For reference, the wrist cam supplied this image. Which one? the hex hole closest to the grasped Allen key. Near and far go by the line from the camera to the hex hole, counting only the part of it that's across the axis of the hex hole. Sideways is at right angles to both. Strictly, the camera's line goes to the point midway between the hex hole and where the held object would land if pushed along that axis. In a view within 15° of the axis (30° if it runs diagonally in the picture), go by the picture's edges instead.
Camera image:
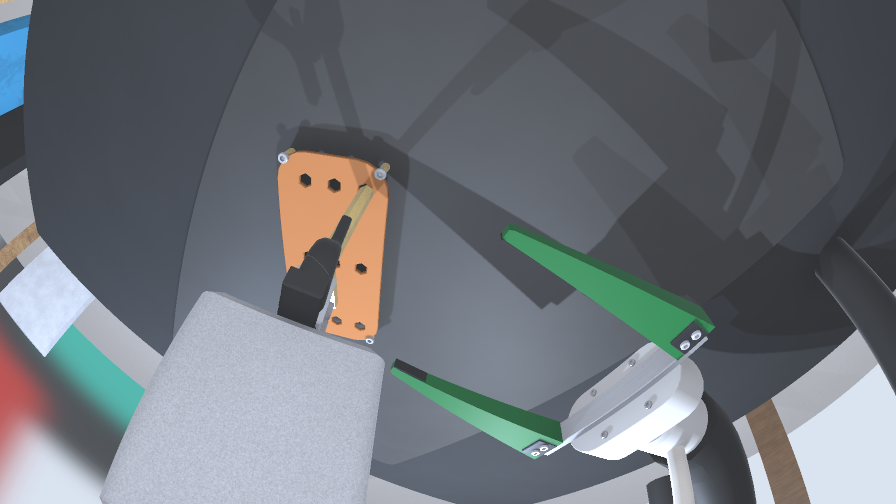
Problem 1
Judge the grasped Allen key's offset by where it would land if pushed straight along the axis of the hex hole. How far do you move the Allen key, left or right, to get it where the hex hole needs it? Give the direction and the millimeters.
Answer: 1 mm left
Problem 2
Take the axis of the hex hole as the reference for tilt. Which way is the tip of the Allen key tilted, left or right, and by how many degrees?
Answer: Left, 2 degrees
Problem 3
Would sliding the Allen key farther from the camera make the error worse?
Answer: No
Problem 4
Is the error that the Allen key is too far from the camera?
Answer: No
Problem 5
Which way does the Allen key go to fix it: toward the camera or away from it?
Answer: Away from the camera, 1 mm.
